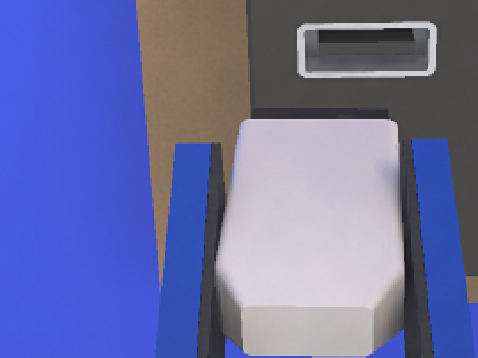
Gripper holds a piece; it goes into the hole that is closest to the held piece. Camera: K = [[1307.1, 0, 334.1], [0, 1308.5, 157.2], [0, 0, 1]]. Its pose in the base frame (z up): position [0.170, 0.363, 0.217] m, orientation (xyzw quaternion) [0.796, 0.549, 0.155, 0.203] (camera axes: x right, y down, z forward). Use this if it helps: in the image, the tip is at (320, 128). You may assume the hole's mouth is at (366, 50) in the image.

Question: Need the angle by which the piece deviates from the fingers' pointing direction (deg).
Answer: 14 degrees
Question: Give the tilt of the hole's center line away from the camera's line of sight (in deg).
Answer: 25 degrees
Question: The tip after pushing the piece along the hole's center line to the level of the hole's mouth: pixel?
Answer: (318, 58)
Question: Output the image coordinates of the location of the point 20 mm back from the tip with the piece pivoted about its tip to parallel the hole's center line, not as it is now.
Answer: (322, 203)
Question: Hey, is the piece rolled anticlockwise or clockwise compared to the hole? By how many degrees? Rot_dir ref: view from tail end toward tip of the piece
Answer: 0 degrees
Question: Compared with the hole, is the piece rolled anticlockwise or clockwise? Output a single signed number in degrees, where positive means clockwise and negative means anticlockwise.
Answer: 0
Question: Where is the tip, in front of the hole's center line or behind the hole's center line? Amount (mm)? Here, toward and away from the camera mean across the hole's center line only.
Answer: Behind, 0.9 mm
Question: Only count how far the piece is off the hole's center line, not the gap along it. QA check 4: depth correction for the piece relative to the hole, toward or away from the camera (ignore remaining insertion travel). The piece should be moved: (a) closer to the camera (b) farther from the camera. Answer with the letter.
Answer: a
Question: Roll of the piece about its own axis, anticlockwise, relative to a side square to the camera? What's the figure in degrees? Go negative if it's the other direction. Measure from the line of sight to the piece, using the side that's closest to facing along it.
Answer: 4
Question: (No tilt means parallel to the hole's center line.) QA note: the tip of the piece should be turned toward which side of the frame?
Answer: Left
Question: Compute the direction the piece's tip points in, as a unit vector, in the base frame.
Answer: [0.02, 0.04, -1.00]
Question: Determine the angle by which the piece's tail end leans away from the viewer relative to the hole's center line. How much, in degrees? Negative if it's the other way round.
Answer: -1
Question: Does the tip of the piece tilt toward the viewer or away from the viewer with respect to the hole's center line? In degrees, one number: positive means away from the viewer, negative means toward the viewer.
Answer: 1
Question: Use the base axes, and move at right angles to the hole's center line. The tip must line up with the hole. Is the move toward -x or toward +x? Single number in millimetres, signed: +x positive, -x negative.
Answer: 1.3
